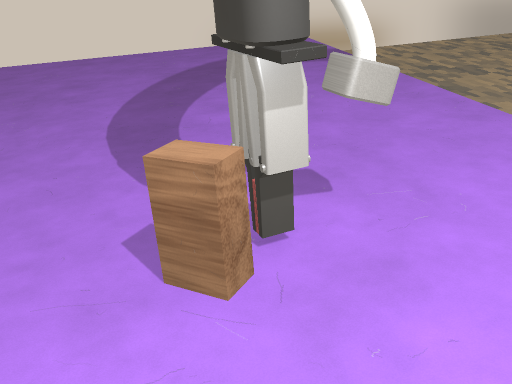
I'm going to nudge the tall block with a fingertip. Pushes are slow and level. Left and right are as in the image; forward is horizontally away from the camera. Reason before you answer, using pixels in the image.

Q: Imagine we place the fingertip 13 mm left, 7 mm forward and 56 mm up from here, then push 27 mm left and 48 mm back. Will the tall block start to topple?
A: Center of mass: [201, 218]
Path: [246, 141] to [192, 173]
The push is 64 mm up, and the edge of the base is 14 mm past the center of mass.
Tipping takes table friction over about 0.2, and most tables have more.
Answer: Yes
